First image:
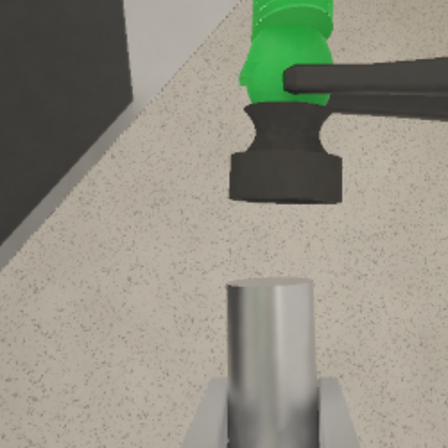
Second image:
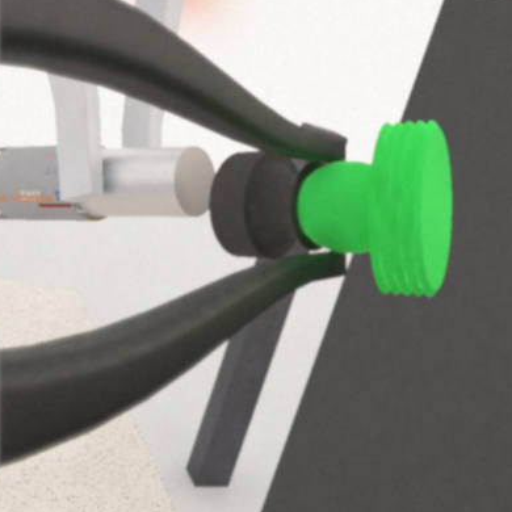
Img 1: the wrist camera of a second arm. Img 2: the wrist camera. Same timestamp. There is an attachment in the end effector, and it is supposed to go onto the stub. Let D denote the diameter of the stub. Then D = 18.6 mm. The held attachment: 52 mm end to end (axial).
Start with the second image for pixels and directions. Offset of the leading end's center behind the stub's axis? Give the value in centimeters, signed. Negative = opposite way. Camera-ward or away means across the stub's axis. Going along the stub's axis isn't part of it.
-0.49
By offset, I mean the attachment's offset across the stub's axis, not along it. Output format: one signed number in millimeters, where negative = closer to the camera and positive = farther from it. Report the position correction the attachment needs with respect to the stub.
4.9
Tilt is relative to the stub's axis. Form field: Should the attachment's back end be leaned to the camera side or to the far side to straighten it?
The back end should be leaned 4° to the far side.
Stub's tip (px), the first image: (269, 281)
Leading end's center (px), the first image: (285, 201)
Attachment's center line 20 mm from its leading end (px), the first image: (287, 115)
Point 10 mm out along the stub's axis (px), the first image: (268, 233)
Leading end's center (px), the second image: (241, 204)
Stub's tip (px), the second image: (195, 181)
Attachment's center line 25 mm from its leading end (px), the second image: (329, 206)
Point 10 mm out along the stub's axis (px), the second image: (228, 181)
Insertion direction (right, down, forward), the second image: [-0.93, 0.00, 0.38]
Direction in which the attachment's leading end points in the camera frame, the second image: [-0.90, -0.02, 0.44]
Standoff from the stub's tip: 1.69 cm
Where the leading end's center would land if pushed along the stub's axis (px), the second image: (184, 204)
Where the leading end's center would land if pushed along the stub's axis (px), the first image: (287, 277)
